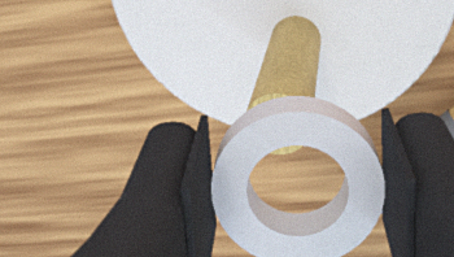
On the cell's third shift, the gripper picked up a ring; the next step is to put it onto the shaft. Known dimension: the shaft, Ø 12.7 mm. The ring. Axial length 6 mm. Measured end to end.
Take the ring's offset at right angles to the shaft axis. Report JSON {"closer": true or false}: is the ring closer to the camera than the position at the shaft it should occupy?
{"closer": true}
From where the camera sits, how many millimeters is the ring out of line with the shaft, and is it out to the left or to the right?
4.4 mm, to the right
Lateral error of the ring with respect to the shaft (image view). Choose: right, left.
Right
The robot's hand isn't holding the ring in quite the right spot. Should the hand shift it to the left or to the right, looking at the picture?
It should shift it to the left.
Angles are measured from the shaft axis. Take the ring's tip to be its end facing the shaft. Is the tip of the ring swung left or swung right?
It's swung left.
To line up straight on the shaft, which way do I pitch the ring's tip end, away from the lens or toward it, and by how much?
Toward the lens, 3°
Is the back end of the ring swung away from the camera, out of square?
No
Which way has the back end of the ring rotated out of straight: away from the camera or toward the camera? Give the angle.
Toward the camera, 3°
